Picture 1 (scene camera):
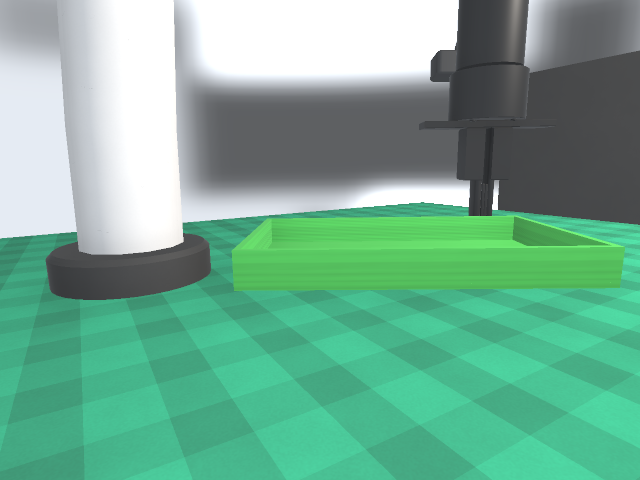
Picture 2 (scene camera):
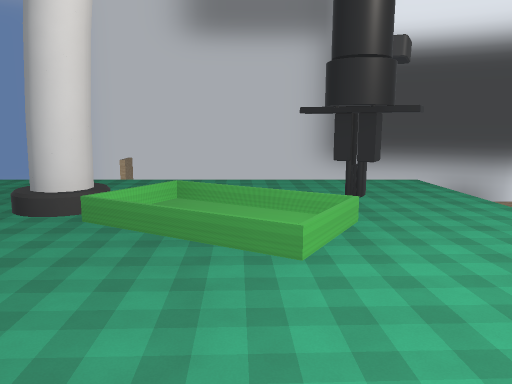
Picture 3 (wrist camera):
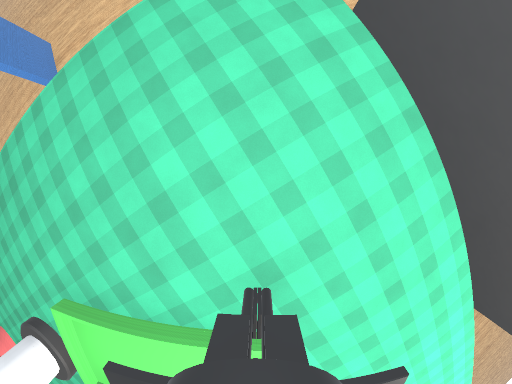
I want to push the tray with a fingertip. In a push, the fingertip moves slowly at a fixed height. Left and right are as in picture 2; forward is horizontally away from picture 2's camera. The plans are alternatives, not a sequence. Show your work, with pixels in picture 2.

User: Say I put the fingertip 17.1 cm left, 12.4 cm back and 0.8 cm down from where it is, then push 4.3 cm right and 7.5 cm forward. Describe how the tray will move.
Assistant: Center of mass: (221, 214)
Path: (144, 236) to (218, 213)
Looking along the push, its line passes 0.1 cm left of the center of mass.
That leaves almost no lever to turn it.
Answer: It slides along with almost no turn.

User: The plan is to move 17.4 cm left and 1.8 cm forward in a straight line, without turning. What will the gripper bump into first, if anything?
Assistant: Path of the gripper's tip: (355, 195) to (179, 191)
Height above the table: 1.6 cm to 1.6 cm
After 8.1 cm, a finger hits the tray at (267, 188).
Answer: The tray

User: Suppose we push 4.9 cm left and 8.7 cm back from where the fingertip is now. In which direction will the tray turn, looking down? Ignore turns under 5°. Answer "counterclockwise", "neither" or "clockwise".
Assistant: Center of mass: (221, 214)
Path: (355, 195) to (317, 214)
Looking along the push, its line passes 8.7 cm left of the center of mass.
Pushing on the left turns it clockwise.
Answer: clockwise

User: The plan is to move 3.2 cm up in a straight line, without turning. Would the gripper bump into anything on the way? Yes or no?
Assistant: Path of the gripper's tip: (355, 195) to (356, 162)
Height above the table: 1.6 cm to 4.8 cm
Nothing is in the way.
Answer: No

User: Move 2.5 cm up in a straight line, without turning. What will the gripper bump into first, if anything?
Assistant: Path of the gripper's tip: (355, 195) to (356, 169)
Height above the table: 1.6 cm to 4.1 cm
Nothing is in the way.
Answer: Nothing
